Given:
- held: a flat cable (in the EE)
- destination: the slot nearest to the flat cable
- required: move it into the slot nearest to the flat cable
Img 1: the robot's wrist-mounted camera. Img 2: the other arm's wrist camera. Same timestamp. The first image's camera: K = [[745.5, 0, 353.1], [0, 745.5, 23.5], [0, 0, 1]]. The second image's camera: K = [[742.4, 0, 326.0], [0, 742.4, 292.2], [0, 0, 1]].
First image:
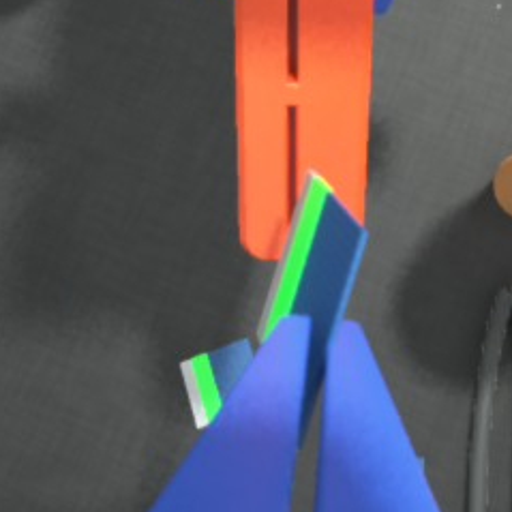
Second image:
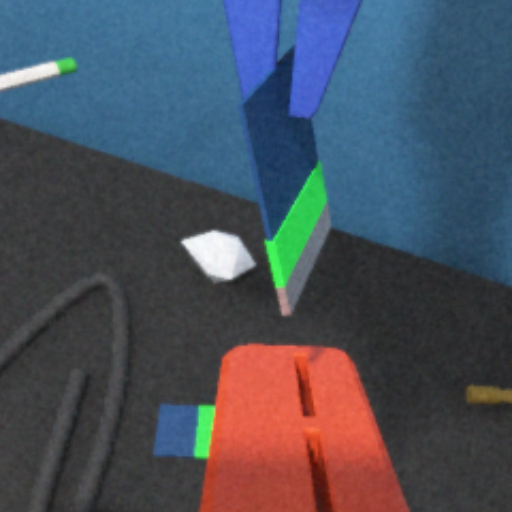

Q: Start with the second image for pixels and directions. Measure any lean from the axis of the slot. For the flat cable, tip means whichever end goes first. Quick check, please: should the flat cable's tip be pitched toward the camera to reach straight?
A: Yes

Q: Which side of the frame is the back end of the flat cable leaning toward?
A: Left

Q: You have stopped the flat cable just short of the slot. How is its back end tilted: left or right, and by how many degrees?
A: Left, 12°

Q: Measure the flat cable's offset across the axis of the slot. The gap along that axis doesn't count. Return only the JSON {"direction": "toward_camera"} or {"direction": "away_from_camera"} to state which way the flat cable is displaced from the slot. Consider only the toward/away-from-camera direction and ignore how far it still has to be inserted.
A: {"direction": "away_from_camera"}

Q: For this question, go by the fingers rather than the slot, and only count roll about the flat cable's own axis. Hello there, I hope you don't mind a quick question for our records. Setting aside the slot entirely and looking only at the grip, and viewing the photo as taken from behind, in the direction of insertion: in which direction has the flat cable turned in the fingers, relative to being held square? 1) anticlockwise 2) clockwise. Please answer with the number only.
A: 2

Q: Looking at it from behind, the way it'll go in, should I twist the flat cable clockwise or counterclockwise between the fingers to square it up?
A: counterclockwise

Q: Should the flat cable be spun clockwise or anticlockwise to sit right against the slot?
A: anticlockwise

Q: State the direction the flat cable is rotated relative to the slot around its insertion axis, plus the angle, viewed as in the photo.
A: clockwise, 19°

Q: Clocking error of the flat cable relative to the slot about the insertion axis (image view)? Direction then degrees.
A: CW 19 deg
